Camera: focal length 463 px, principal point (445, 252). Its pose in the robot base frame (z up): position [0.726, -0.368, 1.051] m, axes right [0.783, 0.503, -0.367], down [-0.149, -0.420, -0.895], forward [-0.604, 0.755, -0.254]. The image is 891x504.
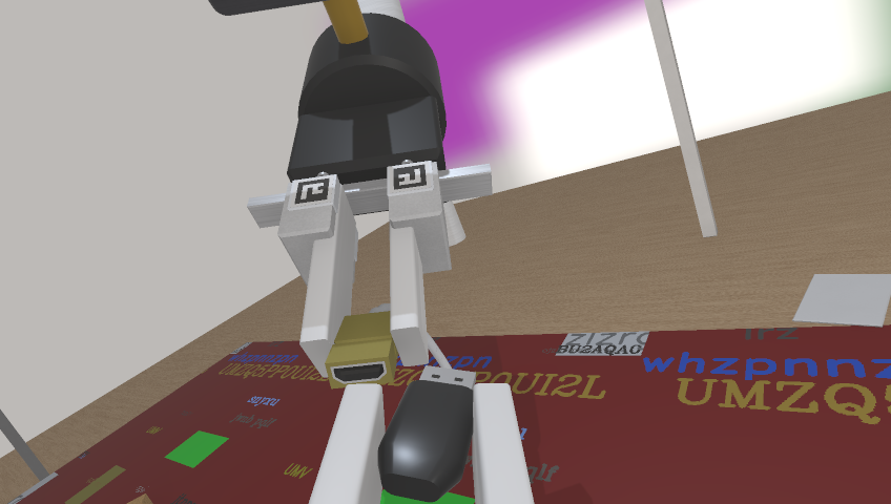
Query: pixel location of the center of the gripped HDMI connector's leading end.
(450, 375)

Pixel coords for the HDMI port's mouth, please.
(359, 373)

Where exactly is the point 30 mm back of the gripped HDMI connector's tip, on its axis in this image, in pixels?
(420, 460)

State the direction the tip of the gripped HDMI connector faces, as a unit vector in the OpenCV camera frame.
[0.23, -0.38, 0.90]

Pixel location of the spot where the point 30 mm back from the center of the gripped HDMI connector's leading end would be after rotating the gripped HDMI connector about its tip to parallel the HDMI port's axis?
(452, 460)

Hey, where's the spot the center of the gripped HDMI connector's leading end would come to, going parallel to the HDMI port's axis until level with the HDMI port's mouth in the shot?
(450, 364)

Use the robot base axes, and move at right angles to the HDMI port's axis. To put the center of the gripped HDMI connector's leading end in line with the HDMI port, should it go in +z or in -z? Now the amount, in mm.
+z, 6.9 mm

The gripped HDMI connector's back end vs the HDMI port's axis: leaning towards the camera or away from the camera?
Away

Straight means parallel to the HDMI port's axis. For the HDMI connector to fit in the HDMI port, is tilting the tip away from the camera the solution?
Yes

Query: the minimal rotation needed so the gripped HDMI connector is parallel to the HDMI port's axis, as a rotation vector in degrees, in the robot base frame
[3, 1, 13]

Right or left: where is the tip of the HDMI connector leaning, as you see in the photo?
right

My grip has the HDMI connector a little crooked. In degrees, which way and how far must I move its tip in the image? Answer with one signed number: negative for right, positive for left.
13°

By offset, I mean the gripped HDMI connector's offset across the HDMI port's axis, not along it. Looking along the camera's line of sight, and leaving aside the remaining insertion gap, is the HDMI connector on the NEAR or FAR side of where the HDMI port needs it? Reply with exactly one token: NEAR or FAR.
NEAR

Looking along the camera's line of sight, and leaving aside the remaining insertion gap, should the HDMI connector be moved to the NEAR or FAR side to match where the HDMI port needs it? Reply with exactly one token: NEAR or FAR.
FAR

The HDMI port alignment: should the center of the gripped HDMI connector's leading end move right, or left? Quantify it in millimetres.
Left, 25.3 mm

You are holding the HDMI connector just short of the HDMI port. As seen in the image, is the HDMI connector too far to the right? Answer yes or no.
Yes

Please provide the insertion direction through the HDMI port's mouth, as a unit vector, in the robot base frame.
[-0.51, 0.86, 0.08]

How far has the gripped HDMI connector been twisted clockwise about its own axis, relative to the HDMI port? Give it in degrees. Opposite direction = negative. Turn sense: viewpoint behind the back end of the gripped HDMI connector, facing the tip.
7
